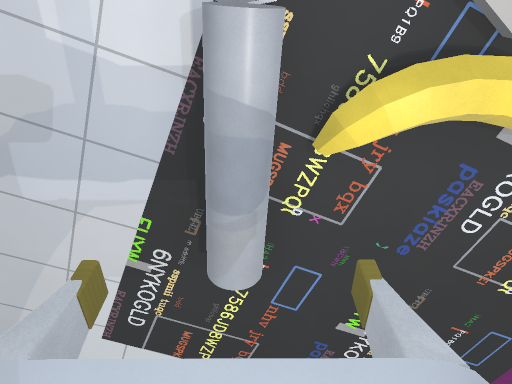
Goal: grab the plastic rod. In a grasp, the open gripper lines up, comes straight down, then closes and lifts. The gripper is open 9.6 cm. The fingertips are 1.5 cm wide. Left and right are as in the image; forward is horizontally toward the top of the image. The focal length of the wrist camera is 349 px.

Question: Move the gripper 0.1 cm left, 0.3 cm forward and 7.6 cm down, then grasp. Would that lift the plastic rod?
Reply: No

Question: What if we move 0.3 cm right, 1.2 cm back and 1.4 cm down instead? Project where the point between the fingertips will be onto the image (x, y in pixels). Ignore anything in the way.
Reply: [239, 274]

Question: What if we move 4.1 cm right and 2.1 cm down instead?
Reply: [326, 241]
